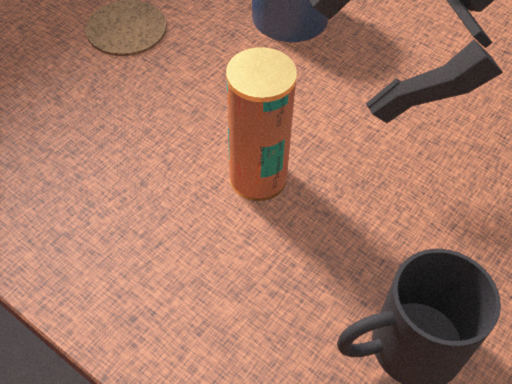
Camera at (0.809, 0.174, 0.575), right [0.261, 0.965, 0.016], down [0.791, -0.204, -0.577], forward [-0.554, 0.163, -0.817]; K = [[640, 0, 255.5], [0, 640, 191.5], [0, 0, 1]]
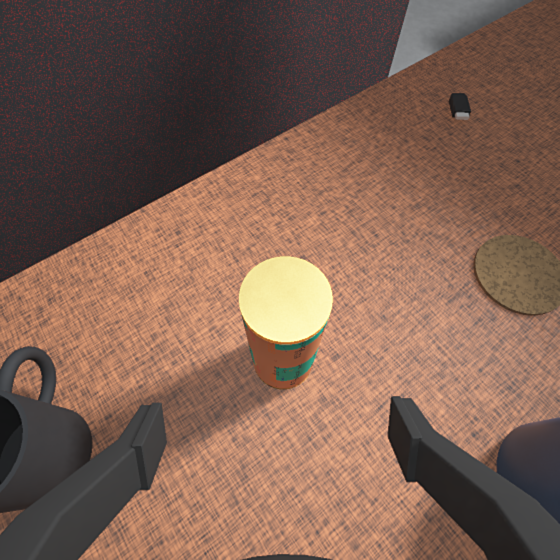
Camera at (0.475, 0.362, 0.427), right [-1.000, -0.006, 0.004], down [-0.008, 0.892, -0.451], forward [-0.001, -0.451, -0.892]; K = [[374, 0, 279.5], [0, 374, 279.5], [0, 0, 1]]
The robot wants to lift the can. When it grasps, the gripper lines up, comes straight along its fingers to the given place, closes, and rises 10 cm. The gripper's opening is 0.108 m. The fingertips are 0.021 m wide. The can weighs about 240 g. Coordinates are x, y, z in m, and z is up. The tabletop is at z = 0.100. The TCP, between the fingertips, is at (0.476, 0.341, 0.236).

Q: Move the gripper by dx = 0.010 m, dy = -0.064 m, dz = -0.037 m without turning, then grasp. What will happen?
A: It's held firmly, and lifts cleanly.

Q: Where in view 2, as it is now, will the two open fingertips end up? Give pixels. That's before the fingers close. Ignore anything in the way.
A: (179, 323) and (346, 319)

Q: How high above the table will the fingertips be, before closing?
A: 0.099 m

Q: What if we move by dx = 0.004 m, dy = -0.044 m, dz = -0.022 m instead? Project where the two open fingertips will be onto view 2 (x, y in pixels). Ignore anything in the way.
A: (179, 347) and (363, 343)

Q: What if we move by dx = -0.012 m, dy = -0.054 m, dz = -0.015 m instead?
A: (206, 326) and (391, 322)
